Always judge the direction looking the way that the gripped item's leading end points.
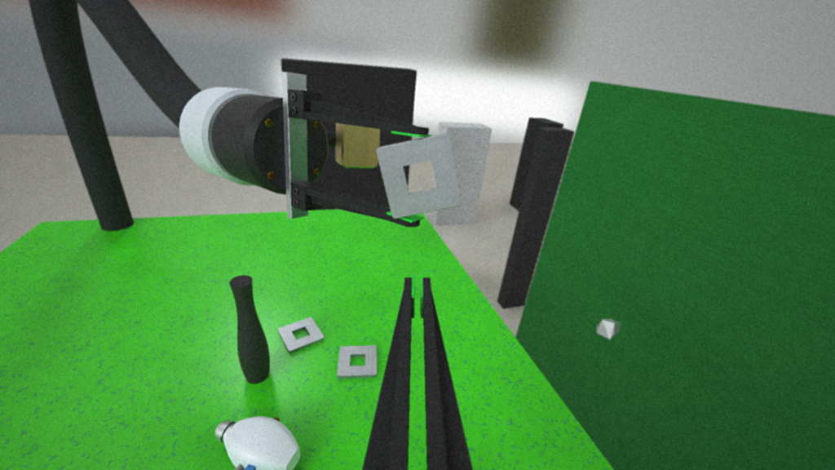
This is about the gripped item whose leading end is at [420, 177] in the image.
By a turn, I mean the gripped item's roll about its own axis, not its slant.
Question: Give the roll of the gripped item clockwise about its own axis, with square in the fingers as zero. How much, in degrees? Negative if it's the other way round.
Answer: +17
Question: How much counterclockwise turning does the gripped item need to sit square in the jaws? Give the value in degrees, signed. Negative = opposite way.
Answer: +17
